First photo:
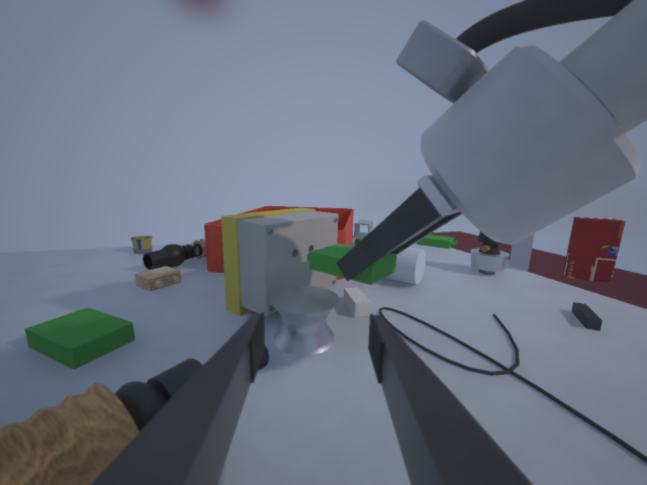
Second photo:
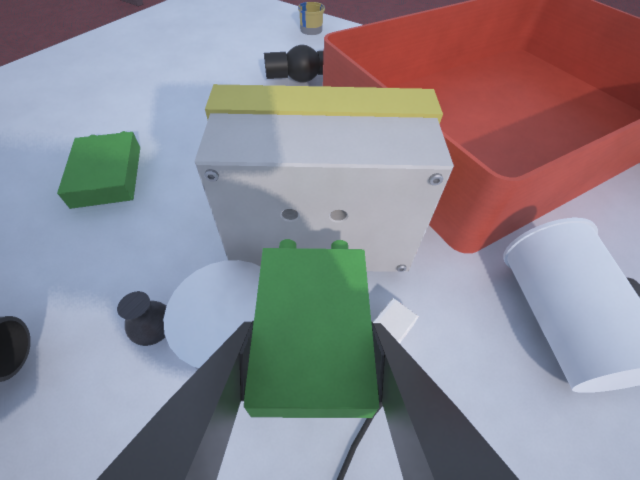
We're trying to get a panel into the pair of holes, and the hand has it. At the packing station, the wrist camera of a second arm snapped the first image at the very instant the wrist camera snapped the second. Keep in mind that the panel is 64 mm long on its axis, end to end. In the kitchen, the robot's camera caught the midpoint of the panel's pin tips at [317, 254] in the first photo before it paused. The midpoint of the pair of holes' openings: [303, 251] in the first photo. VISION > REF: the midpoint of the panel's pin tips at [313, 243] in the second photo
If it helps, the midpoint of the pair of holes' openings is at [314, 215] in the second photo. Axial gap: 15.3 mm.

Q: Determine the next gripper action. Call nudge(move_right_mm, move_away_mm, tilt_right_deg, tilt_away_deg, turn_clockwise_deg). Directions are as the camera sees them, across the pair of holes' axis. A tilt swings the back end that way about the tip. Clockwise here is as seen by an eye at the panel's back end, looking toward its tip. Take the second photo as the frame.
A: nudge(0.0, 0.0, 0, 0, 0)

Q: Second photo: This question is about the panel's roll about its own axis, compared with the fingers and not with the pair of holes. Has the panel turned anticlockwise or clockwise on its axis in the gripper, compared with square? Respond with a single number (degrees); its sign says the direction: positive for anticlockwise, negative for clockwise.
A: 0

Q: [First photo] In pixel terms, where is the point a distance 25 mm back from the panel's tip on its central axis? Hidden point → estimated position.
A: [341, 259]

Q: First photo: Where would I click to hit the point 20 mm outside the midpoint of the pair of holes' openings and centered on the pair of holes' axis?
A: [321, 255]

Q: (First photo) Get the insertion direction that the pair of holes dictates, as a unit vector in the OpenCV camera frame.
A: [-0.79, -0.15, 0.59]

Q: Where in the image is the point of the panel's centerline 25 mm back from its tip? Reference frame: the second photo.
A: [313, 297]

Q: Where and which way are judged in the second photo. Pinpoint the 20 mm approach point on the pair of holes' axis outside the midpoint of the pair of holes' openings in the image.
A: [313, 252]

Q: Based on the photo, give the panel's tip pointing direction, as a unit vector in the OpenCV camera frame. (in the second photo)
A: [0.00, -0.80, 0.60]

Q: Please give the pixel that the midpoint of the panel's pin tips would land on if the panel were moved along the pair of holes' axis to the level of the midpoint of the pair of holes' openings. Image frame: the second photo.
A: [314, 215]

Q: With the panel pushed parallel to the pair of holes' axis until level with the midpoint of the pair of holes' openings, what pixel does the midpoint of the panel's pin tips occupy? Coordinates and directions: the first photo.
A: [303, 251]

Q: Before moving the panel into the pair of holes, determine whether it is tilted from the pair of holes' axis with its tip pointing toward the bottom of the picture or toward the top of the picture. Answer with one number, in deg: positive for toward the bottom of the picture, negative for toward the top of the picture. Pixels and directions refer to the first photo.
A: 0
